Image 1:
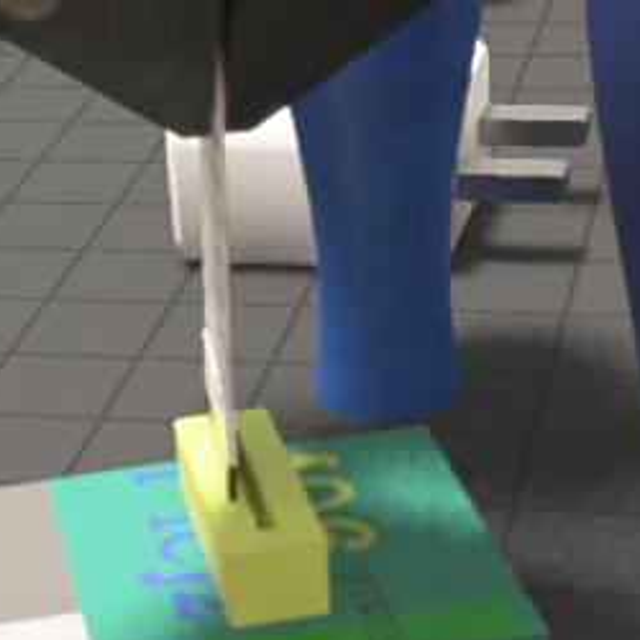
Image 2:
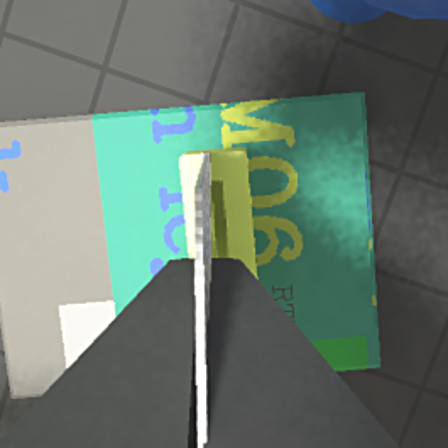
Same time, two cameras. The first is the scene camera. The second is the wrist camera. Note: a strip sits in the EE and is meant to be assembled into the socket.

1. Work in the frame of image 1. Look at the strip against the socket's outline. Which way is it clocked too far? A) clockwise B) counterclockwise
A
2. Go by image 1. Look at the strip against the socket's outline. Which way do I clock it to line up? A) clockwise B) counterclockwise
B
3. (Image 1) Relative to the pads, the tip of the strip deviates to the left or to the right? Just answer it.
Left
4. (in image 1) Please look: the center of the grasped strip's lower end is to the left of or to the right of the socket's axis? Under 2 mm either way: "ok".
Left
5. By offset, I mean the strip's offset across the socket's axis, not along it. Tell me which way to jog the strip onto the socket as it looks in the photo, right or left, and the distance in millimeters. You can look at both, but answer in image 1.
Right, 2.5 millimeters
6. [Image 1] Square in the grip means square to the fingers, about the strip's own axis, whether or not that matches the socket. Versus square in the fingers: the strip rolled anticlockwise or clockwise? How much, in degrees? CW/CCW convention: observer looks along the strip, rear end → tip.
0°
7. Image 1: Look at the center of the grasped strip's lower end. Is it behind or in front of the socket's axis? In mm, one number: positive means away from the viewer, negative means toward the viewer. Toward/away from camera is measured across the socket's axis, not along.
4.7
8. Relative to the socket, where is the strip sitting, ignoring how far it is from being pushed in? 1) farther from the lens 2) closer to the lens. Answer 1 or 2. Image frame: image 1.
1
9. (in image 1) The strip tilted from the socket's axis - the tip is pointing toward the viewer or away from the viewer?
Toward
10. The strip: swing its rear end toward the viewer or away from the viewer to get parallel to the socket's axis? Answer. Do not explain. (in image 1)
Toward
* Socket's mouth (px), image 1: [246, 477]
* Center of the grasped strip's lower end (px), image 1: [221, 455]
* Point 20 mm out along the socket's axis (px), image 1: [233, 303]
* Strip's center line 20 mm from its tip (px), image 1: [215, 279]
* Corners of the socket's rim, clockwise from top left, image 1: [219, 432], [234, 429], [276, 527], [259, 529]
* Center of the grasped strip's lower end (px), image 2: [207, 223]
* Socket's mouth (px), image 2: [221, 253]
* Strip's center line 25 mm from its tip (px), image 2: [205, 253]
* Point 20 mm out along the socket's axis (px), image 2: [216, 286]
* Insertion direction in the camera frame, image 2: [-0.02, -0.17, 0.99]
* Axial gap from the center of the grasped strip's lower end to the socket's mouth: 0.5 mm
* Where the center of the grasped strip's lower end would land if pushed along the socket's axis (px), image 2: [208, 223]
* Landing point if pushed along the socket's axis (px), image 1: [222, 459]
